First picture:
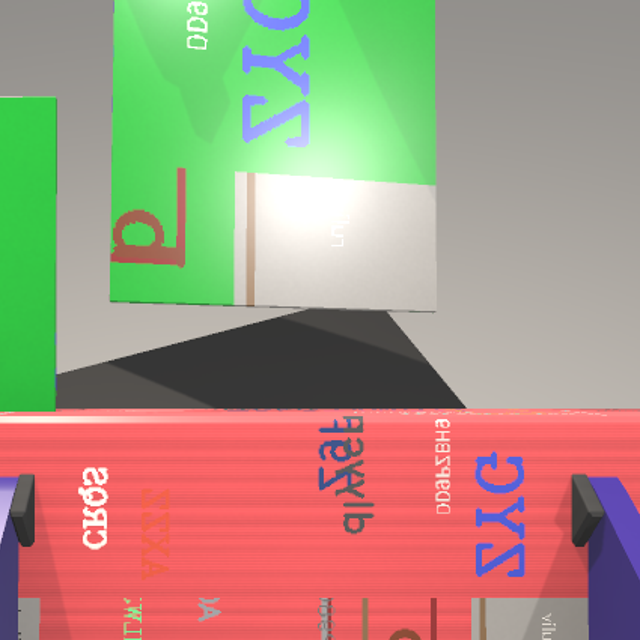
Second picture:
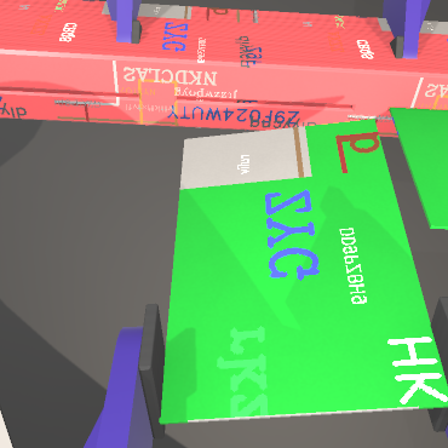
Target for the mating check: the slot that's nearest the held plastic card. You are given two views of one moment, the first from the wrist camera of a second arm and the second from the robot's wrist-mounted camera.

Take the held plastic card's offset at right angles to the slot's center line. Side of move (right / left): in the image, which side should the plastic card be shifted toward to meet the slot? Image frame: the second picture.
Left
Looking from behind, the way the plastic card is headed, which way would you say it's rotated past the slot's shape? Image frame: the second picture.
Counterclockwise.
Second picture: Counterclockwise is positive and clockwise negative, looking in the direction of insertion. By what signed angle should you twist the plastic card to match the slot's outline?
-11°
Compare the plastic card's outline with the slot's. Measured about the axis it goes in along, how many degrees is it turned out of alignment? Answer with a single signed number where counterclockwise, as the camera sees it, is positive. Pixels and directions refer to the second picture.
+11 degrees
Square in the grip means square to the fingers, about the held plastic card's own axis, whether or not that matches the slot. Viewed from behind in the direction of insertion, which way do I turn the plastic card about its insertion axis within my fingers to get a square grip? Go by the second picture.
Clockwise
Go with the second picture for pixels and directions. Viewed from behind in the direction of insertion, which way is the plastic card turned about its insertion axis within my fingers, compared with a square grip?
Anticlockwise
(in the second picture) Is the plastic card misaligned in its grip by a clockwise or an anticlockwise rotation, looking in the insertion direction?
Anticlockwise
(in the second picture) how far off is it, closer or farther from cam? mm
closer, 1.9 mm
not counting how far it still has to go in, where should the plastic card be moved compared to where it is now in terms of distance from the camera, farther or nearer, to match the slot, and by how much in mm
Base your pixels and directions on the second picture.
farther, 1.9 mm
